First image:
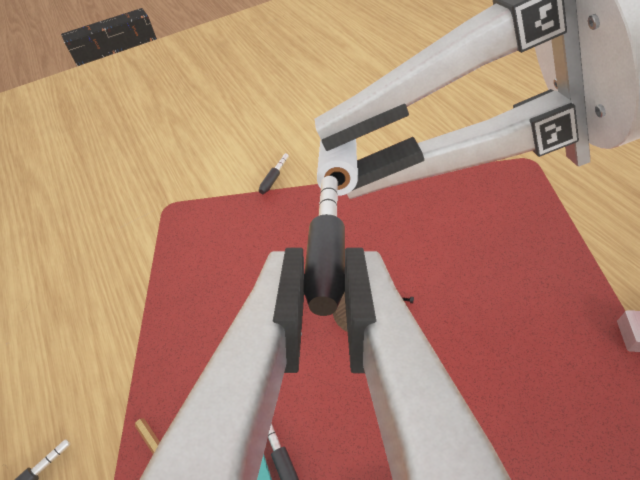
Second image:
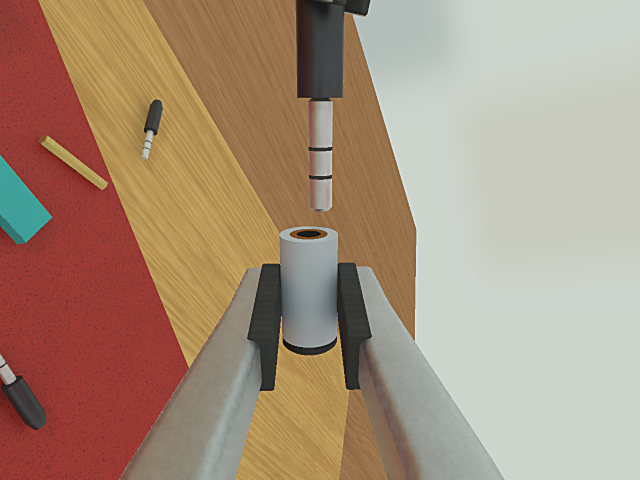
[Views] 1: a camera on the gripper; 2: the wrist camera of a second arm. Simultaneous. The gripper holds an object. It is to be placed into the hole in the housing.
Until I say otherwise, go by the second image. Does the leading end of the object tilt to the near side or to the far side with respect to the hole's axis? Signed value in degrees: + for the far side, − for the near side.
0
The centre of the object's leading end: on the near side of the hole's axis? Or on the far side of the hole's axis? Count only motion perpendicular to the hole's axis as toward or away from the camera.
Far side
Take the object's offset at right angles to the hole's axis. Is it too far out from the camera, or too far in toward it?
Too far out from the camera, 1.7 mm.
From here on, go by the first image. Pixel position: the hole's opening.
(337, 178)
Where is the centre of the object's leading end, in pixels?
(329, 181)
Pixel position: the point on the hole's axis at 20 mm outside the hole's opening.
(336, 207)
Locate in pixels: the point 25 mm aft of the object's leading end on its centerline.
(327, 220)
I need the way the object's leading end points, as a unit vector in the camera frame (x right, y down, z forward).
[0.05, -0.62, 0.78]
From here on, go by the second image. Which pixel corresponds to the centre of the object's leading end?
(320, 209)
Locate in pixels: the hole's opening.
(308, 234)
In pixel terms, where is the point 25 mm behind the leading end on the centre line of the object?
(320, 117)
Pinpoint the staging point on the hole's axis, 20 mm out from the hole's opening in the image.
(307, 162)
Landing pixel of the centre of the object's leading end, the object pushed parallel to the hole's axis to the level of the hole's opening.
(320, 232)
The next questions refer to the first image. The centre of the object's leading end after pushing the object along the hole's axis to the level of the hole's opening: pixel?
(330, 173)
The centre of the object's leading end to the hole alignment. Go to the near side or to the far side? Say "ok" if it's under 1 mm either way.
Far side
